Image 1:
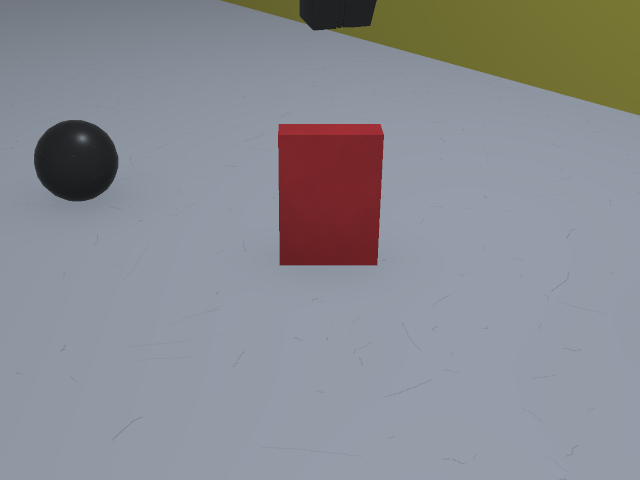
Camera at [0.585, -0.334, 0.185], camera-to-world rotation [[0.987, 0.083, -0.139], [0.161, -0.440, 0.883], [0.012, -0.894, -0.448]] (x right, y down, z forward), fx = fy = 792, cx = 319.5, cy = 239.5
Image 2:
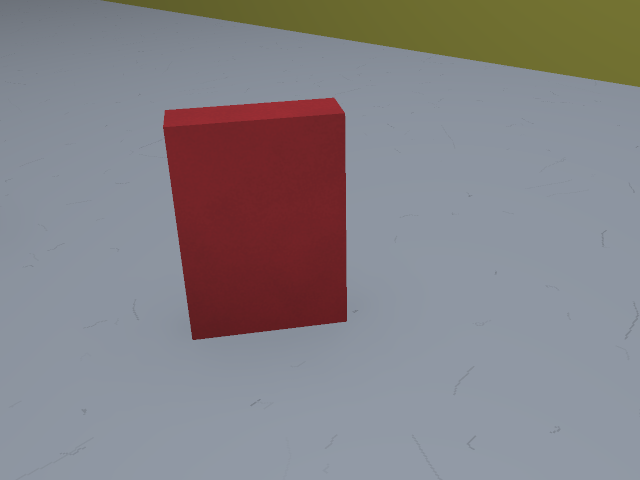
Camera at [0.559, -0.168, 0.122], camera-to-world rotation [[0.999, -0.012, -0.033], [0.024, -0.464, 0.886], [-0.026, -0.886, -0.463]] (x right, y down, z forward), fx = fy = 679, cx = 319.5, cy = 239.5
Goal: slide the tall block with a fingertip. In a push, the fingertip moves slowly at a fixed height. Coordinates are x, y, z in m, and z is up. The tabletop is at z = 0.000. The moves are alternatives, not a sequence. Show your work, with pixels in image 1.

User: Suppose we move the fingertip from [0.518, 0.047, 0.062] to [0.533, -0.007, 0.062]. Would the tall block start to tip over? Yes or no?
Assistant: Center of mass: [329, 196]
Path: [307, 114] to [319, 153]
The push is 0.062 m up, and the edge of the base is 0.009 m past the center of mass.
Tipping takes table friction over about 0.1, and most tables have more.
Answer: Yes

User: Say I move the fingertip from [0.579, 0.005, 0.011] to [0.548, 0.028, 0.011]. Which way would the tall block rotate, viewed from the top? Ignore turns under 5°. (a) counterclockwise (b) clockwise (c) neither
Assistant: Center of mass: [329, 196]
Path: [416, 251] to [358, 226]
Looking along the push, its line passes 0.020 m right of the center of mass.
Pushing on the right turns it counterclockwise.
Answer: a
